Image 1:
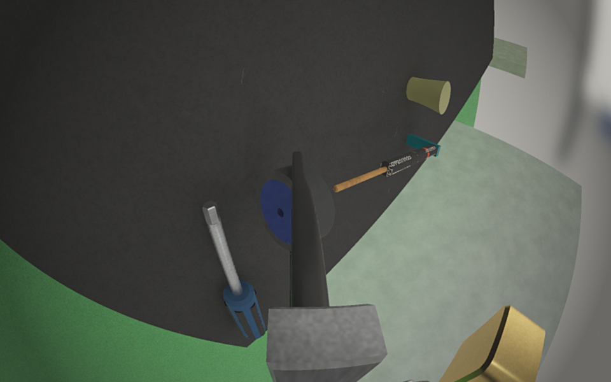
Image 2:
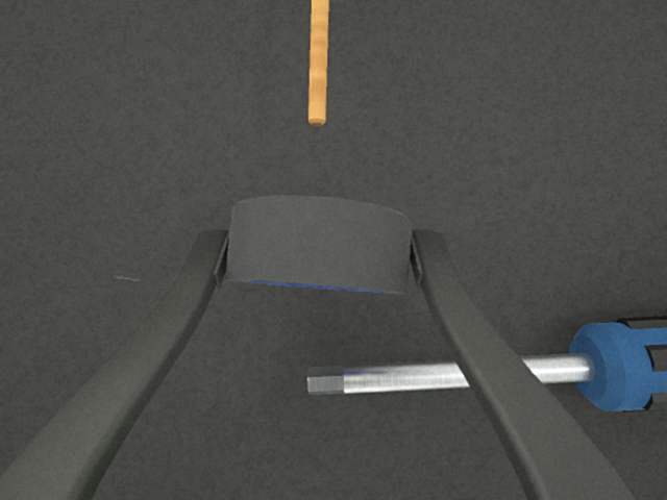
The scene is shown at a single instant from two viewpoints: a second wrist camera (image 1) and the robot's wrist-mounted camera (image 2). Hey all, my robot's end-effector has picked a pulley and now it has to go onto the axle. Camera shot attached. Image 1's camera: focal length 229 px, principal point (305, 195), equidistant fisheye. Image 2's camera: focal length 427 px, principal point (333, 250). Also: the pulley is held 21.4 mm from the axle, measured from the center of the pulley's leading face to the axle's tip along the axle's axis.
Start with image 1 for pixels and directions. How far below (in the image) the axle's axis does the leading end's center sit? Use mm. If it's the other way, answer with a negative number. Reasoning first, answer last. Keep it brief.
Leading end at (304, 202), axle at (334, 189)
Gap along the axis ≈ 21.4 mm
Pushed straight on, it lands at (332, 191)
Its miss has a component of 0.8 px down in the image
Scale that way ≈ 1.71 px/mm
Offset = 0.8 / 1.71 = 0.5 mm
Answer: 0.5
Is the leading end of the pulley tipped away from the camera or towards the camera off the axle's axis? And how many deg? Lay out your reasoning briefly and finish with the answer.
Leading end at (304, 202)
10 mm back along its center line: (290, 208)
If it were straight, that would be at (289, 208)
The difference has a component of 1.0 px towards the camera
At about 1.01 px/mm, that's 1.0 / 1.01 = 1.0 mm
Its rear end leans asin(1.0 / 10) = 6° that way, so its leading end points away from the camera
Answer: 6° away
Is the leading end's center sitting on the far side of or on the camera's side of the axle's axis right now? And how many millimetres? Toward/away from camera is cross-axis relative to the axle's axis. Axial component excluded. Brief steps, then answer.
Image 1: leading end at (304, 202), axle at (334, 189)
Image 2: leading end at (322, 216), axle at (316, 124)
Let g be the gap along the axis, d the offset away from image 1's camera, and s the offset downward in image 1
s ≈ 0.4 mm
In image 1 it looks 17.3 mm out along the axis: 0.73 g + 0.68 d = 17.3
In image 2 it looks 1.9 mm across the axis (right is positive): 0.7 d + 0.71 s = 1.9
Solving: g = 21.5 mm, d = 2.3 mm
Answer: 2.3 mm to the far side
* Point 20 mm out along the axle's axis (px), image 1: (308, 199)
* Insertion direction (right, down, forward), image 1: [0.76, -0.29, 0.58]
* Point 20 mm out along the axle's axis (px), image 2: (314, 209)
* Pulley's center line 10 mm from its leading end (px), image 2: (319, 258)
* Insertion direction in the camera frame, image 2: [0.03, -1.00, 0.02]
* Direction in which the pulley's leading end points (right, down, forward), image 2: [0.07, -0.99, 0.11]
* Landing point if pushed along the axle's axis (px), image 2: (324, 126)
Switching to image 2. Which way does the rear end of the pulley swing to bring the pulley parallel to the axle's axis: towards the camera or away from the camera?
Away
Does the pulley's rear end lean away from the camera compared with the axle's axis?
No
